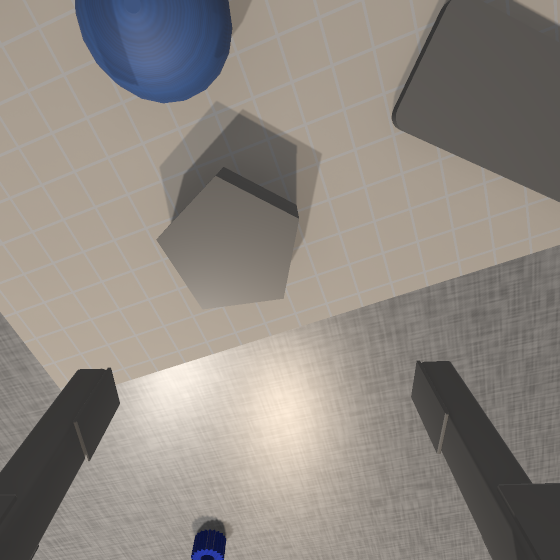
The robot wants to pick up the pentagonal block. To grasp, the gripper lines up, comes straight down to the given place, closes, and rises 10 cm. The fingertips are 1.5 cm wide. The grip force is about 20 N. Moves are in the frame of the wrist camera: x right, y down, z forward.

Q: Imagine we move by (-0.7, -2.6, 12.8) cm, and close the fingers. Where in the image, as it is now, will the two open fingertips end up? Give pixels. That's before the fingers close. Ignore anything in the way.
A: (188, 292) and (334, 288)

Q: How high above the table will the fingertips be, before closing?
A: 0.7 cm

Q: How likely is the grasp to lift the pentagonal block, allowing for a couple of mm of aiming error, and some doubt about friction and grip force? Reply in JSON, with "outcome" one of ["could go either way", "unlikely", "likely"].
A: {"outcome": "unlikely"}
